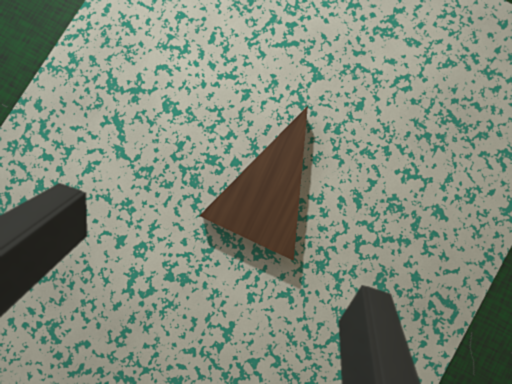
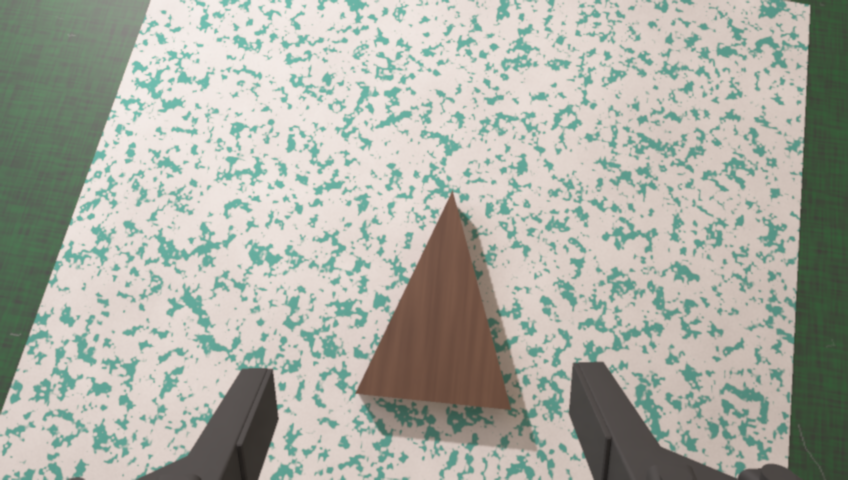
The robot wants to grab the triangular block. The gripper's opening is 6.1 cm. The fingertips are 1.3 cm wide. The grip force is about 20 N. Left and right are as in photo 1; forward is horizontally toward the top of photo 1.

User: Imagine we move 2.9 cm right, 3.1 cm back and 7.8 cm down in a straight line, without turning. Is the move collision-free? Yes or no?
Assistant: Yes
